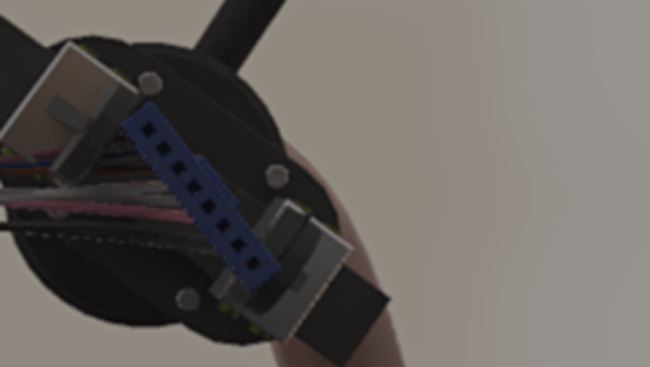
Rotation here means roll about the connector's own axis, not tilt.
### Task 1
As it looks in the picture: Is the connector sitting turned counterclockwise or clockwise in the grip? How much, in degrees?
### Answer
Clockwise, 16°

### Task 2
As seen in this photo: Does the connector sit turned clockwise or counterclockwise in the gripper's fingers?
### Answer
Clockwise

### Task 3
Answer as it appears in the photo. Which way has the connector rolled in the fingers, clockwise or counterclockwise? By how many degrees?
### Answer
Clockwise, 16°
